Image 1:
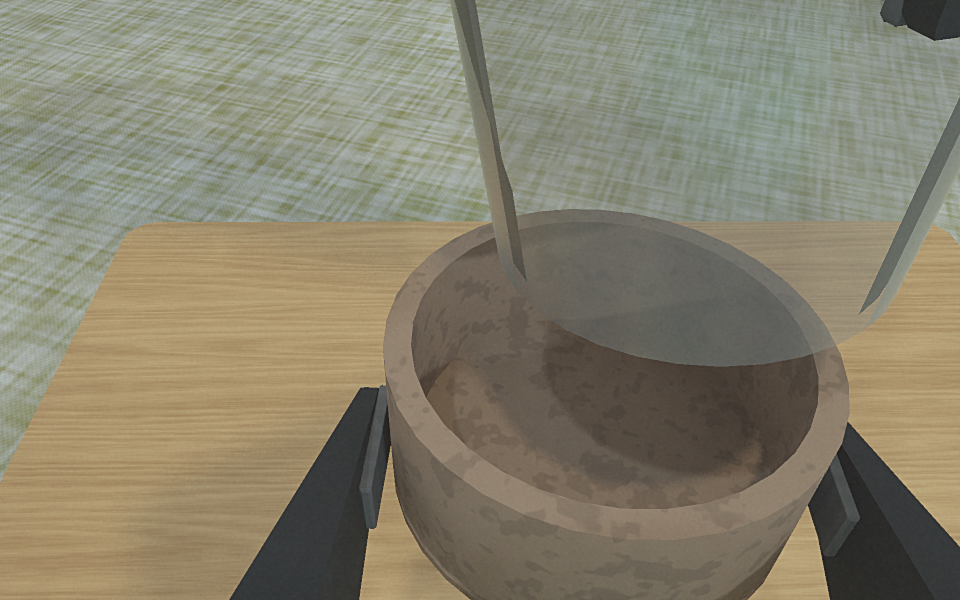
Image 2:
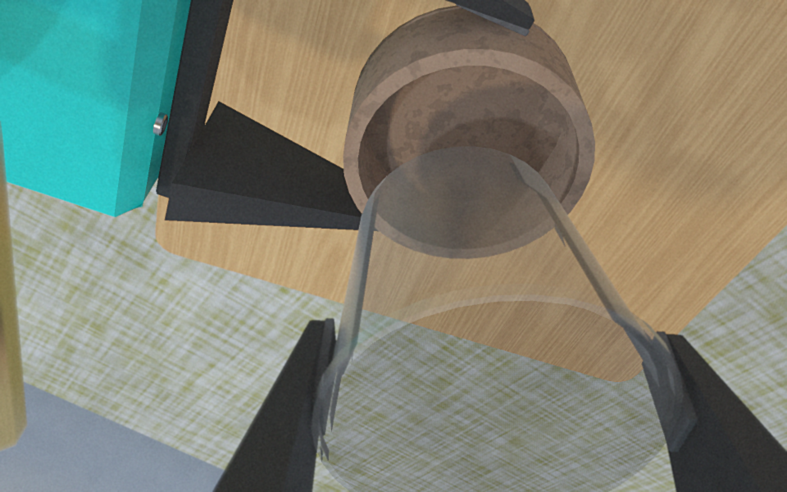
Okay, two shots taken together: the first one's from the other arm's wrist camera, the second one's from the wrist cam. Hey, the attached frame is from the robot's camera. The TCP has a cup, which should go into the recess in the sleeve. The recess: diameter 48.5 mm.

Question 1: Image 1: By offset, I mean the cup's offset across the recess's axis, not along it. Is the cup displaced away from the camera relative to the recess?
Yes
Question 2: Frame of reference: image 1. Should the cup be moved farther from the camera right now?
No
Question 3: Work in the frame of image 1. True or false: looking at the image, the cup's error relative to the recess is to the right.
True
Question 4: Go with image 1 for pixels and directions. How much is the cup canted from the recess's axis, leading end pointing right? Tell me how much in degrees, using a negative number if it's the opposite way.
+6
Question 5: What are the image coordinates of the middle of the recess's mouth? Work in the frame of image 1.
(610, 336)
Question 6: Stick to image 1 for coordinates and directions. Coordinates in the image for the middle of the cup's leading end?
(689, 232)
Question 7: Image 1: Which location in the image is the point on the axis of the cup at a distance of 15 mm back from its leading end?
(705, 100)
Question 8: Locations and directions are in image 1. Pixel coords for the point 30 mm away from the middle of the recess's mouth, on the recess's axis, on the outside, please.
(655, 109)
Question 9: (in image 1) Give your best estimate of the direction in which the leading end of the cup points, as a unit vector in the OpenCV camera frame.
[0.08, 0.77, 0.63]
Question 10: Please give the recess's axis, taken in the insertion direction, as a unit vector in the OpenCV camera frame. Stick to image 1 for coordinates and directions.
[-0.03, 0.75, 0.66]
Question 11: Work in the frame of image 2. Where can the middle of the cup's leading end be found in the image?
(458, 235)
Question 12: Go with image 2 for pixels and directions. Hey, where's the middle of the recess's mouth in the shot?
(466, 168)
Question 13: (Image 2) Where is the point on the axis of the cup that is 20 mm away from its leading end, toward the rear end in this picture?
(470, 299)
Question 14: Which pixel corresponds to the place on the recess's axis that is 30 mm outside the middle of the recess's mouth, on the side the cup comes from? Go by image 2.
(474, 261)
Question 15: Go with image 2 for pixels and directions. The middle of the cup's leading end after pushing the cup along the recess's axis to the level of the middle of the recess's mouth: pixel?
(456, 189)
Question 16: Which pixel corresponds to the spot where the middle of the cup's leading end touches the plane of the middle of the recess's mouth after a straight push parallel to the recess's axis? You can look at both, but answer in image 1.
(661, 336)
